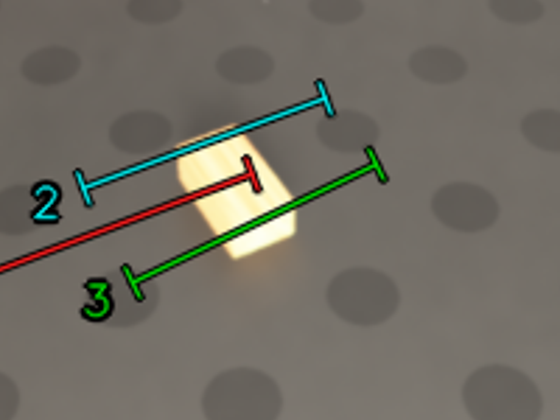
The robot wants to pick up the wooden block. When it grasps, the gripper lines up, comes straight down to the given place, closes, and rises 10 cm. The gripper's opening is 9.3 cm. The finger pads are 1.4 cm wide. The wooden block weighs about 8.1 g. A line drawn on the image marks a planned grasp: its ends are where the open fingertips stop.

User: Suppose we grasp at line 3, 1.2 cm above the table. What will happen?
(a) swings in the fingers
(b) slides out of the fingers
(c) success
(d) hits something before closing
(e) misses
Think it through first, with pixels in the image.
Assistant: Open fingertips: (132, 282) and (376, 164)
Way in: clear.
The fingers overlap it by 0.4 cm from their tips.
Width at the pads: 2.2 cm
Once gripped, the pads press on it head-on.
Weight: about 8.1 g
Center of mass: (234, 190), 1.7 cm horizontally from the middle of where it's gripped
The pads can hold that.
Answer: c
